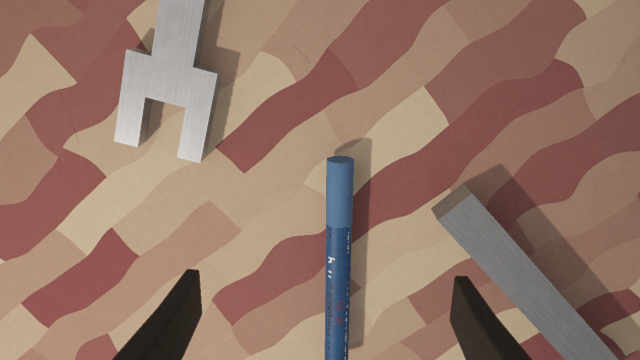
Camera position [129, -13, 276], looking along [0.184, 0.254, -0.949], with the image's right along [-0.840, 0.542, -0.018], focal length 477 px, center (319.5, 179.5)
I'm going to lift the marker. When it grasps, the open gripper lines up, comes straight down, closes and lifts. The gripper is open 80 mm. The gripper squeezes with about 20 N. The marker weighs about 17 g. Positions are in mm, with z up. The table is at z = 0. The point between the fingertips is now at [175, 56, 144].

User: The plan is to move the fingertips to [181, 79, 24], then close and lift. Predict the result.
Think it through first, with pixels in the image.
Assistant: Open fingertips: [269, 214] and [409, 218]
Their height above the table: 24 mm
Way in: clear.
Between the pads: nothing. They close 7 mm short of it.
Answer: The fingers miss it, and close on air.
